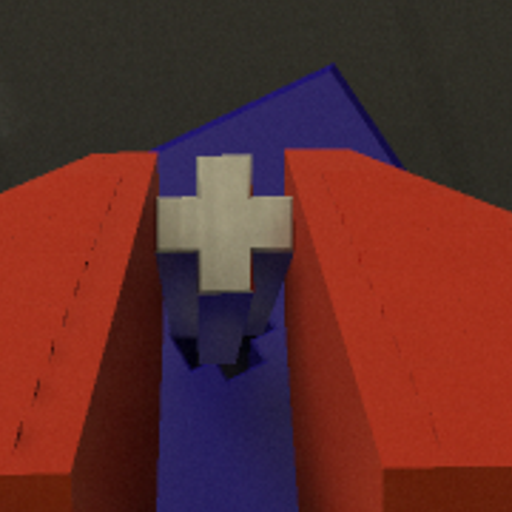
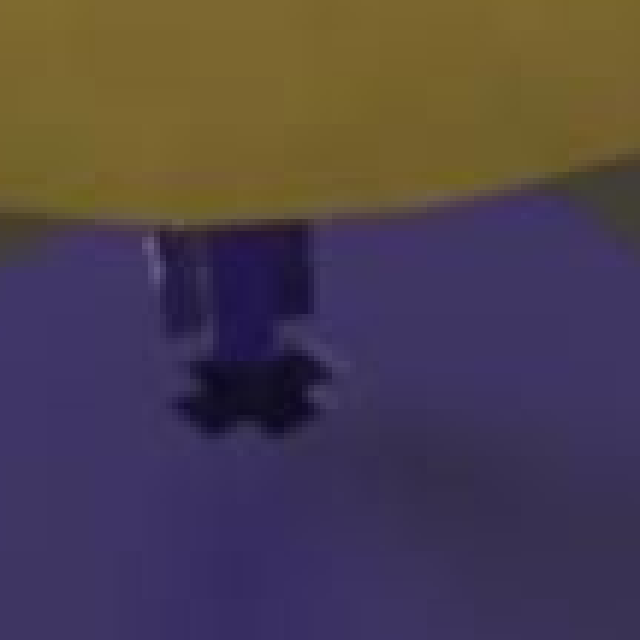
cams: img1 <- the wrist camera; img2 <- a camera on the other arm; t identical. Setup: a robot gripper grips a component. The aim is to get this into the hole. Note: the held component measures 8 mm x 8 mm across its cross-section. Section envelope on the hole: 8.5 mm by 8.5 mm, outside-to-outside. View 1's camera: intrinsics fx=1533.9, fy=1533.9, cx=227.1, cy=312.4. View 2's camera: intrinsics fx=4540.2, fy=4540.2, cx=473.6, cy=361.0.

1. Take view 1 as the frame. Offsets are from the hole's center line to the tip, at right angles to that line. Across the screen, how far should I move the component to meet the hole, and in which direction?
0.7 mm to the right
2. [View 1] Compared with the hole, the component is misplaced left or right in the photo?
Left
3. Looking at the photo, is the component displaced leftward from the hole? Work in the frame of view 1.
Yes
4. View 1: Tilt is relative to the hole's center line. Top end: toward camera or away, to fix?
away
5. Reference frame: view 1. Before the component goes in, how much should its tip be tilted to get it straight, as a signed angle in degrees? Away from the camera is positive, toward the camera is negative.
-16°
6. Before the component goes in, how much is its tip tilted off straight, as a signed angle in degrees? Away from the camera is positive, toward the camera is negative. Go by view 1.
+16°
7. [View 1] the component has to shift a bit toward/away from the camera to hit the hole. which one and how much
away, 1.3 mm
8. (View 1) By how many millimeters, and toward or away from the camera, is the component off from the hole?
1.3 mm toward the camera.
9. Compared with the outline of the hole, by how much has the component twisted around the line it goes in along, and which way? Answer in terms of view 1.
Clockwise, 28°.
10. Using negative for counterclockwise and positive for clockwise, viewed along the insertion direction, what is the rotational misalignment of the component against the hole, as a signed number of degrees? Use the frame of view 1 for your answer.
+28°
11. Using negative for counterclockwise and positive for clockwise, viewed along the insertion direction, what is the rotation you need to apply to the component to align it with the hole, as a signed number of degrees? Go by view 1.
-28°
